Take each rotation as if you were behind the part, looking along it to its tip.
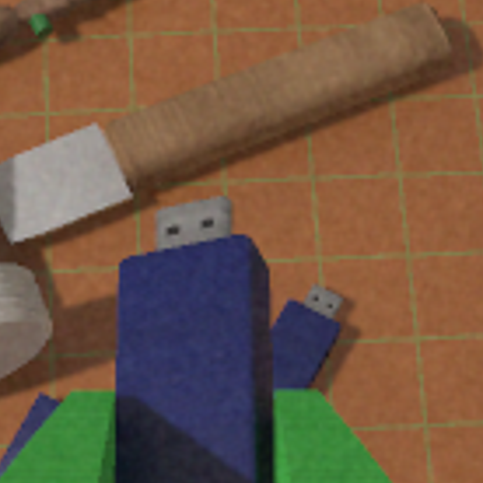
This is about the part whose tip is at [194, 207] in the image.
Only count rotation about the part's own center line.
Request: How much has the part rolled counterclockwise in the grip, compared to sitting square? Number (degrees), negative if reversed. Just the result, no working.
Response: 19
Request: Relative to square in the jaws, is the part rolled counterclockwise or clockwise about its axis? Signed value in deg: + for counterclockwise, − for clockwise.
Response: 19
